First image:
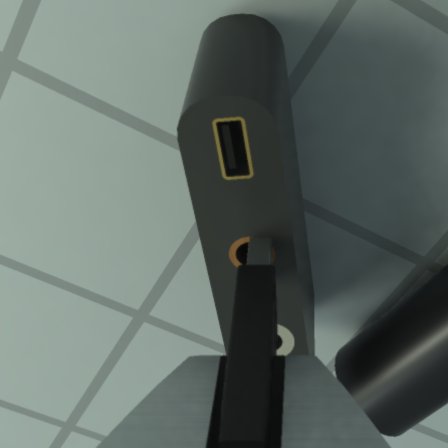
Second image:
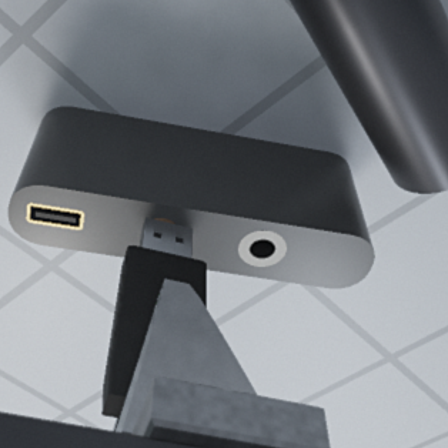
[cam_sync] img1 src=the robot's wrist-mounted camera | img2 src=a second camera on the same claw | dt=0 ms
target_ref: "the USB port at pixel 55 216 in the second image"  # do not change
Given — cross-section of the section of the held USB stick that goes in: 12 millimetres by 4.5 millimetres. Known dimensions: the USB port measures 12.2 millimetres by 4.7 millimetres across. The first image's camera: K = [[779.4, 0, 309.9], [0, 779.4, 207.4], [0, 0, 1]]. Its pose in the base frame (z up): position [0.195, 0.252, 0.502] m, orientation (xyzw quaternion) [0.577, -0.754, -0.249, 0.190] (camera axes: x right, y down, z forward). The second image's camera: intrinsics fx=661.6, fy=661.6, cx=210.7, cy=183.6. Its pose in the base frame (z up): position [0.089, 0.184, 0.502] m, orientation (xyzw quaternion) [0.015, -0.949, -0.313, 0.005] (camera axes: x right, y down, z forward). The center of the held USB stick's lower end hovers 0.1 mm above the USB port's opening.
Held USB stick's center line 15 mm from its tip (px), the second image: (163, 272)
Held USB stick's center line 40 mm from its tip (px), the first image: (249, 415)
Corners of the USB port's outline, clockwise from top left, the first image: (215, 121), (241, 119), (250, 175), (226, 177)
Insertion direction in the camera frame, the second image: [0.00, -0.60, 0.80]
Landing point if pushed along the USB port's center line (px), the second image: (167, 228)
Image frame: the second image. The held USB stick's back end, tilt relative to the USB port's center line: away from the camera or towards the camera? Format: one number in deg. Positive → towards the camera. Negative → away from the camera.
0
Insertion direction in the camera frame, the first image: [0.00, -0.60, 0.80]
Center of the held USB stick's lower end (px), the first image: (261, 259)
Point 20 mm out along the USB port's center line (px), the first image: (223, 213)
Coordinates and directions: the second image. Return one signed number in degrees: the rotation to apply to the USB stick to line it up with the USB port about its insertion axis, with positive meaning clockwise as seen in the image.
-5
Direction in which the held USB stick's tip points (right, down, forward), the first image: [0.00, -0.60, 0.80]
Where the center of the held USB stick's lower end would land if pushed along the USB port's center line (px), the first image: (261, 258)
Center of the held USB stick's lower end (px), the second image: (167, 229)
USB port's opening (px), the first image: (233, 149)
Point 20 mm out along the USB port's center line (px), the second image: (37, 275)
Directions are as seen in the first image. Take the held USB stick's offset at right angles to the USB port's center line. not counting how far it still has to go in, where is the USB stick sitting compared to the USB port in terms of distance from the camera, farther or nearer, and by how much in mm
farther, 26.0 mm
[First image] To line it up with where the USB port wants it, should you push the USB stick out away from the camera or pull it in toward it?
Pull in
